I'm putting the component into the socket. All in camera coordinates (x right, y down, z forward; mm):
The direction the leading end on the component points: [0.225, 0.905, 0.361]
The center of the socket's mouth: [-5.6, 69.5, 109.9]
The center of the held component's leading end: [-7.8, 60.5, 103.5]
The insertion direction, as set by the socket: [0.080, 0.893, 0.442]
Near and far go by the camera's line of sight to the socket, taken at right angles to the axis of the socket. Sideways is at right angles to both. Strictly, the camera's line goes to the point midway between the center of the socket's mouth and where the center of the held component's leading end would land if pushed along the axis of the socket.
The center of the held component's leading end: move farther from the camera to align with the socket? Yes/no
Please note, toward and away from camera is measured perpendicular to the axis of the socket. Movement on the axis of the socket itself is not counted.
yes
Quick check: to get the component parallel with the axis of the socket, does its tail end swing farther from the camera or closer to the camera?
closer
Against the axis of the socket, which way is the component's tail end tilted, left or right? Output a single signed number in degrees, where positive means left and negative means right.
+7
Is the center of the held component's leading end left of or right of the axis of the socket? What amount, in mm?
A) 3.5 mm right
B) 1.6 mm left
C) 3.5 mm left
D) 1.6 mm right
B
